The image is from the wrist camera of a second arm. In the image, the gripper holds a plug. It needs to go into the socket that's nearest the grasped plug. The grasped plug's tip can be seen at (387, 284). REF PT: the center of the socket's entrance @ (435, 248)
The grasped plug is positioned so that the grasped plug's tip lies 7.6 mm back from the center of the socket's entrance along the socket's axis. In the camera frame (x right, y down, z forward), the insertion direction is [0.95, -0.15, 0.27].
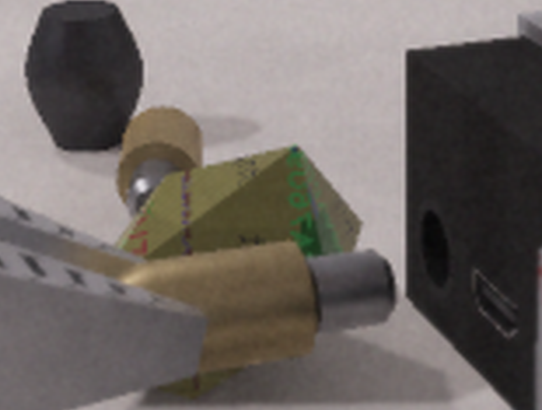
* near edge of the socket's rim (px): (448, 246)
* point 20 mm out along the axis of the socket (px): (308, 268)
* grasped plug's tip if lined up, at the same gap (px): (387, 256)
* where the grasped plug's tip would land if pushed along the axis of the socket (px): (435, 277)

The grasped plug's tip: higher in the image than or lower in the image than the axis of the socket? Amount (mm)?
4 mm lower

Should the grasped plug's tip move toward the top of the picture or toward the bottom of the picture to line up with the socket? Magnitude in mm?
4 mm up

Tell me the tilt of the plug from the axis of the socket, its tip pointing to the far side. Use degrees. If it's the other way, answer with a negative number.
-1
